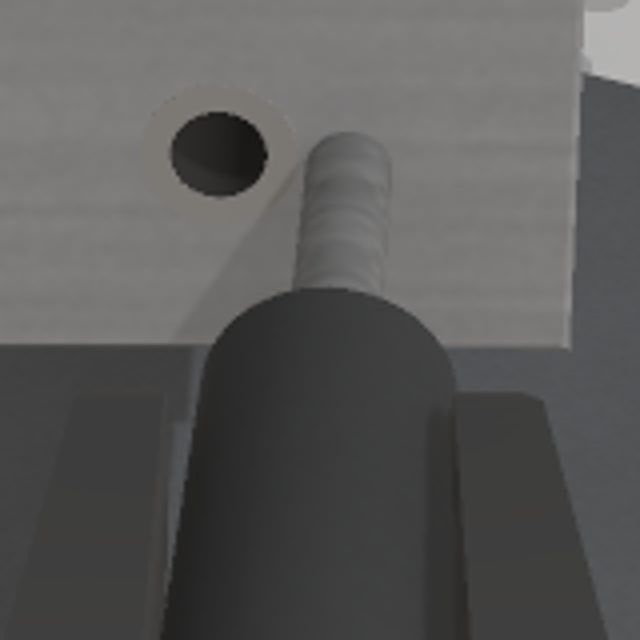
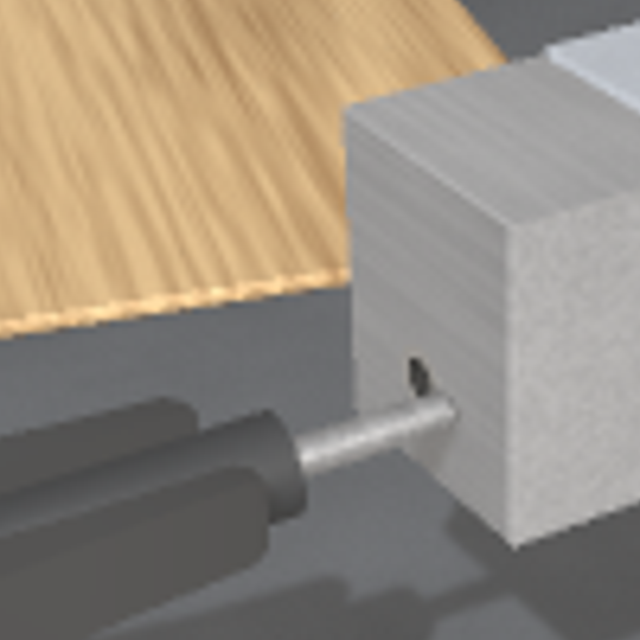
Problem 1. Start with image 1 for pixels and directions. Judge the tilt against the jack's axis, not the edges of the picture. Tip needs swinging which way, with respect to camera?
Away from the camera.

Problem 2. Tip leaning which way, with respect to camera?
Toward the camera.

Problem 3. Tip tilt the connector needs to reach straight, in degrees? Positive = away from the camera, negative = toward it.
+2°

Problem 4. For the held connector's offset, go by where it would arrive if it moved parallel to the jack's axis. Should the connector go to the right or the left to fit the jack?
It should go to the left.

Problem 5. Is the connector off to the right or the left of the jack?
It's off to the right.

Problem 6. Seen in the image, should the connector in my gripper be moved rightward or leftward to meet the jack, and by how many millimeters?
Leftward, 6.1 mm

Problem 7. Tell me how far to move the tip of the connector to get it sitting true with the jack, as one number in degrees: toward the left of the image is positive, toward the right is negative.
3°
